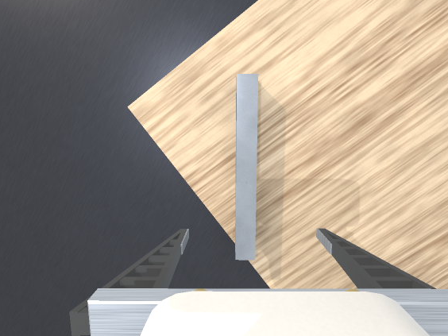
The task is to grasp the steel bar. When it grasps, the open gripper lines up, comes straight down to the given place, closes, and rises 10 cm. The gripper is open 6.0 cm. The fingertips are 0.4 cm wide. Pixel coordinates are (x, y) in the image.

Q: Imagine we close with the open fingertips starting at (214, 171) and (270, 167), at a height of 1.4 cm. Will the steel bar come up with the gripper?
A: Yes
